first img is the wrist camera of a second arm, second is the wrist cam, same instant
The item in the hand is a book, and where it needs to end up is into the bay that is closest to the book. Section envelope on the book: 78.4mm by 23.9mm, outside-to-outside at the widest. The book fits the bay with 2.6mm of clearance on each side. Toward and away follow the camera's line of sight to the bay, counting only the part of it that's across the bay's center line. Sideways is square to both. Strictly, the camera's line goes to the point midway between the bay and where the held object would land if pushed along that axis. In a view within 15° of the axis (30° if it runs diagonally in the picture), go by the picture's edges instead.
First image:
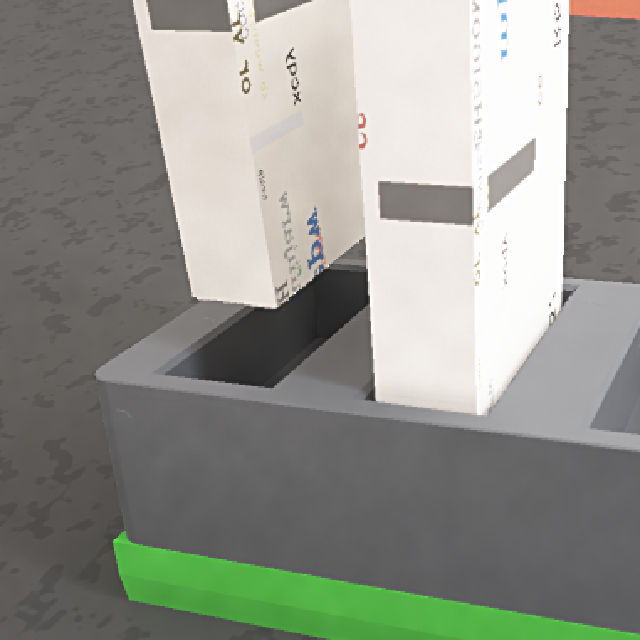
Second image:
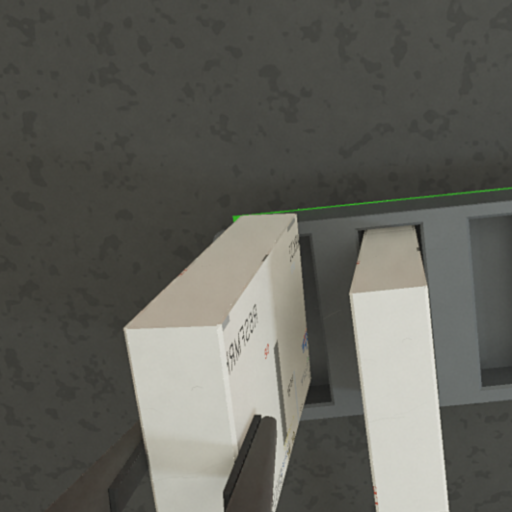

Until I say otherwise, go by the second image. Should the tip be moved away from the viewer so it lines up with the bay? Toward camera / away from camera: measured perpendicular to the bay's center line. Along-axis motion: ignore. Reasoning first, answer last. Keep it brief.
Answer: The second image: tip at (277, 299), bay at (290, 325)
The first image: tip at (311, 247), bay at (293, 315)
Let g be the gap along the axis, d the offset away from the second image's camera, and s the offset to the right in the second image
s ≈ -10.8 mm
In the second image it looks -7.7 mm out along the axis: 0.34 g + 0.94 d + 0.05 s = -7.7
In the first image it looks 18.0 mm out along the axis: 0.94 g - 0.15 d - 0.32 s = 18.0
Solving: g = 13.5 mm, d = -12.5 mm
=> Yes

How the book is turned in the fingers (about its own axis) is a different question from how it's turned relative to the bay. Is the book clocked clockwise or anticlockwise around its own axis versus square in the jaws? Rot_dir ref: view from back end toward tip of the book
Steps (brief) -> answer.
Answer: Across its tip, its midline runs from (253, 300) to (302, 298)
Square in the fingers, that would run from (253, 299) to (302, 300)
So it's rolled about 4° anticlockwise
=> Anticlockwise

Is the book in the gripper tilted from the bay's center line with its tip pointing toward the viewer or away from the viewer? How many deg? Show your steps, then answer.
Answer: Tip at (277, 299)
50 mm back along its center line: (254, 345)
If it were straight, that would be at (254, 336)
The difference has a component of 8.7 px away from the viewer
At about 2.52 px/mm, that's 8.7 / 2.52 = 3.5 mm
Its back end leans asin(3.5 / 50) = 4° that way, so its tip points toward the viewer
=> Toward, 4 degrees

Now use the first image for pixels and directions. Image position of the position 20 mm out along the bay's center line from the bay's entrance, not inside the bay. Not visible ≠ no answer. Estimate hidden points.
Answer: (286, 242)

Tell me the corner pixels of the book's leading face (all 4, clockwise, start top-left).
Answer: (197, 300), (340, 197), (406, 203), (274, 310)

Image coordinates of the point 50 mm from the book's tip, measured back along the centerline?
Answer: (285, 56)

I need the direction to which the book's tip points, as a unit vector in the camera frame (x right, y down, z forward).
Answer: [0.06, 0.85, 0.53]

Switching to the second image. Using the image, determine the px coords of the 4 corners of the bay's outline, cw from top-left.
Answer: (246, 242), (309, 236), (331, 403), (272, 408)

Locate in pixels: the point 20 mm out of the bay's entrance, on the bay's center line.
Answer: (283, 339)

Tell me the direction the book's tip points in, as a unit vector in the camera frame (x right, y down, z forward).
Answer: [-0.01, -0.30, 0.96]

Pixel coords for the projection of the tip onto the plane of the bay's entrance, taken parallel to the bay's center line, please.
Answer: (282, 292)

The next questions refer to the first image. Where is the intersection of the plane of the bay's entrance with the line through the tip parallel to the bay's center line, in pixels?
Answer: (315, 294)

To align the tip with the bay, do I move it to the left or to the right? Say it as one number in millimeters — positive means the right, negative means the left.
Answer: -6.5
